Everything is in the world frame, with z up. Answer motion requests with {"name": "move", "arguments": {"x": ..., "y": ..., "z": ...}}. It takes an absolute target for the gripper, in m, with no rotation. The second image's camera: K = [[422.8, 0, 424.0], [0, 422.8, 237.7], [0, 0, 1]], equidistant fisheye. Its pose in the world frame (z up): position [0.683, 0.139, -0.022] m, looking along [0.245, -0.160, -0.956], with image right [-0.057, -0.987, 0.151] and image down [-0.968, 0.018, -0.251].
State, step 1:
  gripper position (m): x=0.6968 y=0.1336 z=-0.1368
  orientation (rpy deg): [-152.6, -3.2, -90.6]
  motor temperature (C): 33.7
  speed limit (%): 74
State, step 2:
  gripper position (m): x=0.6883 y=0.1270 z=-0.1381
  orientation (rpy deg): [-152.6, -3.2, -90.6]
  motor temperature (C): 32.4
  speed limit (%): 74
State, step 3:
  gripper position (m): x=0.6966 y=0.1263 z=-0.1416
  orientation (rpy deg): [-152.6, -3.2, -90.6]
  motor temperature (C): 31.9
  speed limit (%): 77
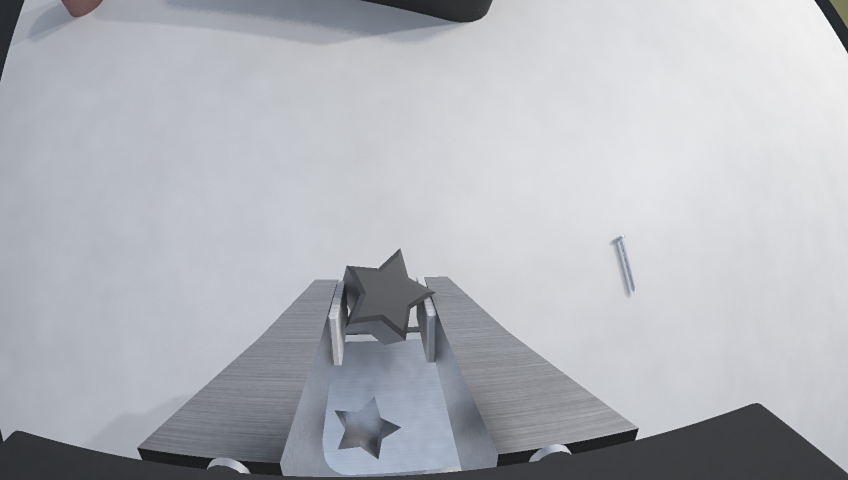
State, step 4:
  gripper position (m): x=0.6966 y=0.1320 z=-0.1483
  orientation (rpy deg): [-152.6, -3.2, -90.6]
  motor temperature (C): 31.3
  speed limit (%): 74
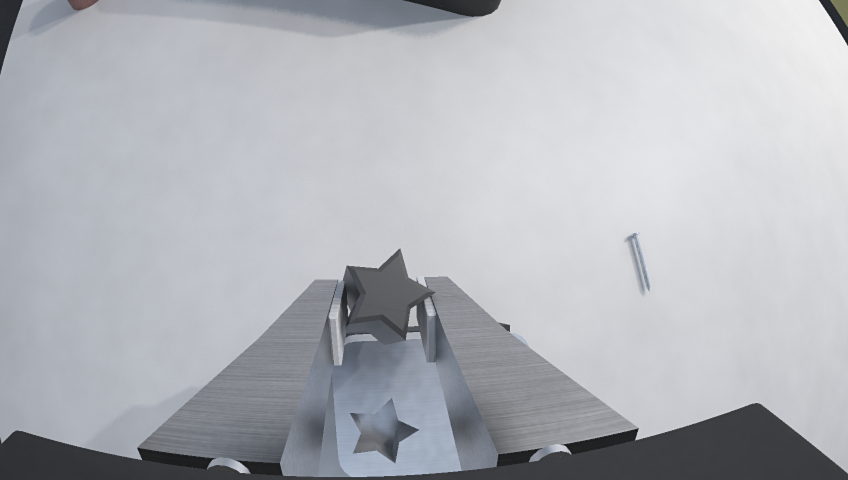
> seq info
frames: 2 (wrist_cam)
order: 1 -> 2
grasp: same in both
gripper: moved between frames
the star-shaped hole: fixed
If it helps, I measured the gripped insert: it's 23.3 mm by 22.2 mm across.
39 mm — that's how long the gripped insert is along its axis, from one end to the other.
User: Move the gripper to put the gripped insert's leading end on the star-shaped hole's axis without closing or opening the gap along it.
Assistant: {"name": "move", "arguments": {"x": 0.6533, "y": 0.1301, "z": -0.1541}}
